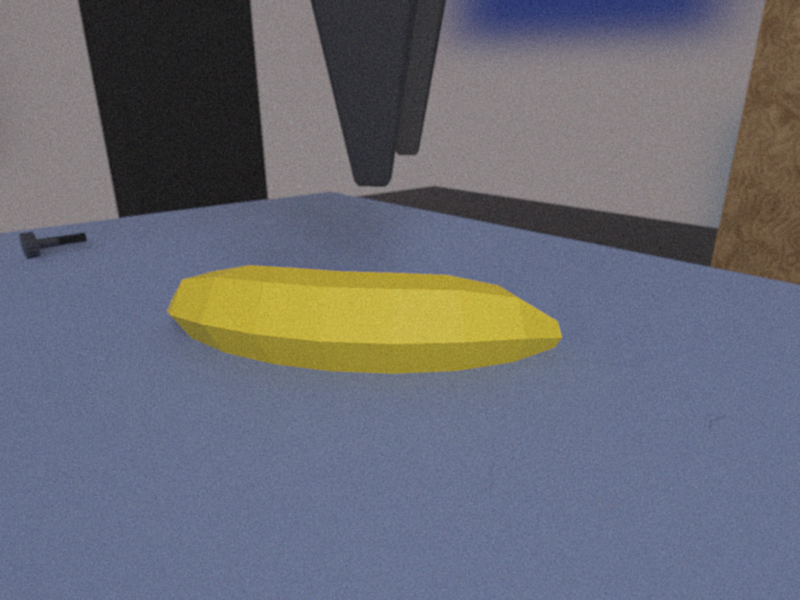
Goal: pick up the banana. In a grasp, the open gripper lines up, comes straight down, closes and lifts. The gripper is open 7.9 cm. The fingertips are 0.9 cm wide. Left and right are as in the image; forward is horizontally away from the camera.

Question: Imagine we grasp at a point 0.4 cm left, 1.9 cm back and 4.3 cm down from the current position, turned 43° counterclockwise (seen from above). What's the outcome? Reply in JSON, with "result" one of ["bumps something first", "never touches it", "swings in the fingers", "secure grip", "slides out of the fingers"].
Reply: {"result": "slides out of the fingers"}
